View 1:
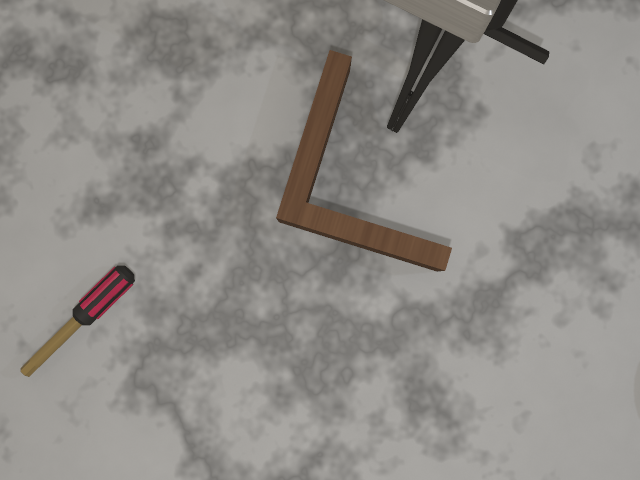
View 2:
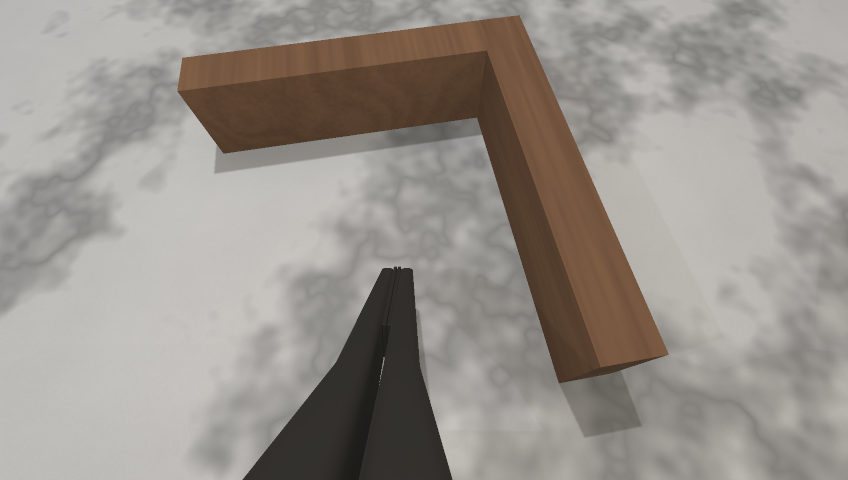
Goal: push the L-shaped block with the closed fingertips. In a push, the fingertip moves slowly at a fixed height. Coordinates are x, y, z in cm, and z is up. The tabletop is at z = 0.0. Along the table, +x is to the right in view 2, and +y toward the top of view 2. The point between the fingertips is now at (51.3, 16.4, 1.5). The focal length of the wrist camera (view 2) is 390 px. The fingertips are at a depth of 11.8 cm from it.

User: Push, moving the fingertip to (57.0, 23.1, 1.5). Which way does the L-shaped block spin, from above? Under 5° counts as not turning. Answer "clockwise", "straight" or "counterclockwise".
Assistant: counterclockwise
